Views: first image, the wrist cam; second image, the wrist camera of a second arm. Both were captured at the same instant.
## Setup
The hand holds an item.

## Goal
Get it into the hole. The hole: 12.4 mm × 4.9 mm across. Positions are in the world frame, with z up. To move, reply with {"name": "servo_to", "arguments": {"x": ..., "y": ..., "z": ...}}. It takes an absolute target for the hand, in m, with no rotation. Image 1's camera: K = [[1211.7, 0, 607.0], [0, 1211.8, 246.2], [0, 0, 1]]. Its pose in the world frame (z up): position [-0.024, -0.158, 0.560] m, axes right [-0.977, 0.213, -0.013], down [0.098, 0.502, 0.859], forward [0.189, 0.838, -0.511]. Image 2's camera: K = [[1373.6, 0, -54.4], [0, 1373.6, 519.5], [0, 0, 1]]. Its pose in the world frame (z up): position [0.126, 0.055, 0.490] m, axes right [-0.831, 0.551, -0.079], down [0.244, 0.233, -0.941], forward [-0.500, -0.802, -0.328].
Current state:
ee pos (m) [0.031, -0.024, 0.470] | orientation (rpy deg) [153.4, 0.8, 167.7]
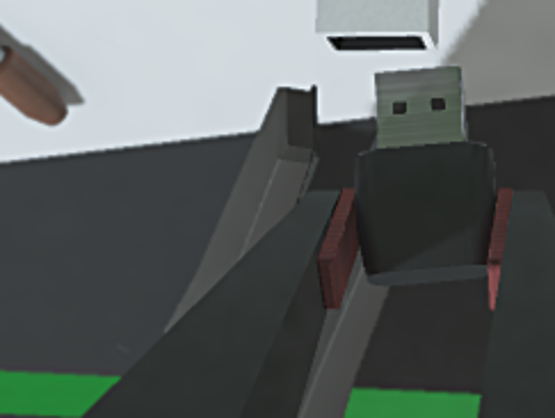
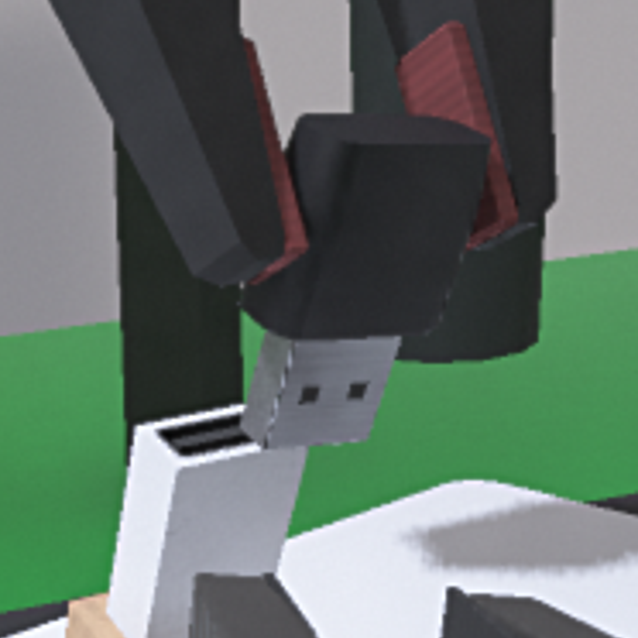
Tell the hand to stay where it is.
{"name": "servo_to", "arguments": {"x": 0.031, "y": -0.024, "z": 0.470}}
